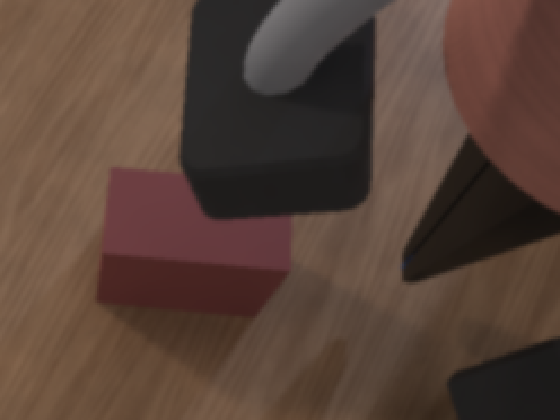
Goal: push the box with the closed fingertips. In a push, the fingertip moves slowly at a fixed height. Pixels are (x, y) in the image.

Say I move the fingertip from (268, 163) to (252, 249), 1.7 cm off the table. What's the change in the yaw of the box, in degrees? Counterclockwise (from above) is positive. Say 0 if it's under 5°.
-29
